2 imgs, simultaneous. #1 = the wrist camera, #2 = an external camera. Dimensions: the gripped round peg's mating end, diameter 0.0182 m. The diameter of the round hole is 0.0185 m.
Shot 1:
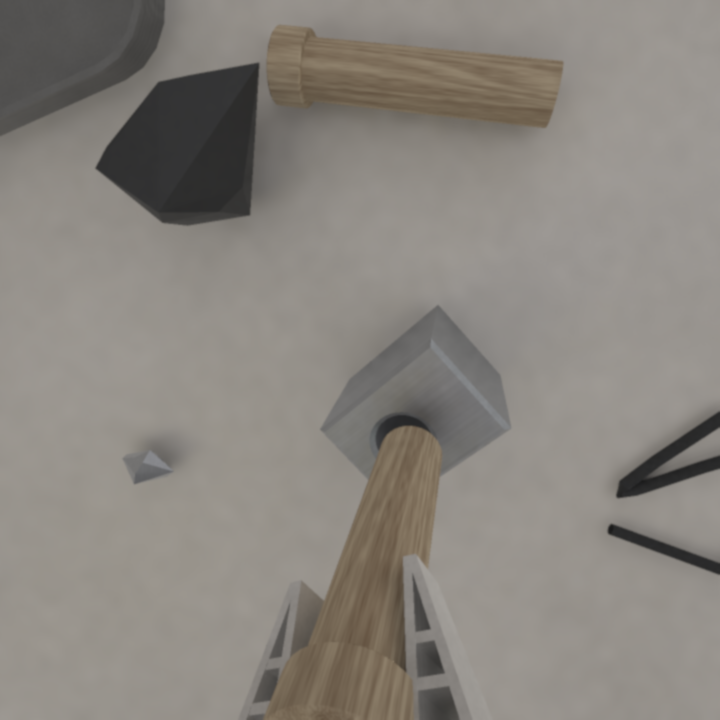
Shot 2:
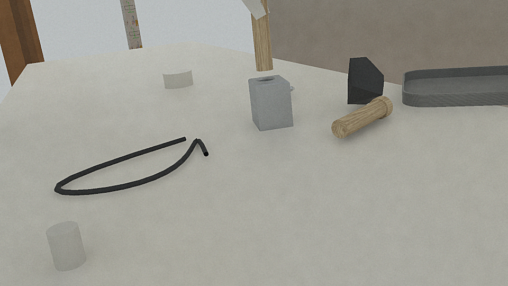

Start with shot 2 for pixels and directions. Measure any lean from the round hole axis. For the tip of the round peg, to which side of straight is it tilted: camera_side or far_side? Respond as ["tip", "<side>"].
["tip", "camera_side"]

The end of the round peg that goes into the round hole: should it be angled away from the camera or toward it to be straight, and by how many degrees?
Away from the camera, 1.6°

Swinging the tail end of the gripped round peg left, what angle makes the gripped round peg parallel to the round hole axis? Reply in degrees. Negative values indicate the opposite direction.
0.3

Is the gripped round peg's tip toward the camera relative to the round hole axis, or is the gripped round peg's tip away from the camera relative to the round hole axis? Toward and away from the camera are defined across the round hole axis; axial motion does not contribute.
Toward

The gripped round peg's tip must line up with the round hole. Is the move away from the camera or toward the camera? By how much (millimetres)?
Away, 4.3 mm
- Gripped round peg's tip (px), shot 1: (411, 453)
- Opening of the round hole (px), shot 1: (403, 443)
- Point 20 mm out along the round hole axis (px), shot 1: (395, 476)
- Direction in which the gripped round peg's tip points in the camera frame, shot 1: [0.23, -0.34, 0.91]
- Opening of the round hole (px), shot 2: (265, 79)
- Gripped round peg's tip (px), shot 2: (264, 70)
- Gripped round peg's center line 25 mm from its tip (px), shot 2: (262, 46)
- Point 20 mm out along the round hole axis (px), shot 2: (263, 61)
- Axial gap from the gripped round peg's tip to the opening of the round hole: 11.0 mm
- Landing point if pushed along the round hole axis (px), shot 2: (265, 80)
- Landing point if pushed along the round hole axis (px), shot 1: (414, 437)
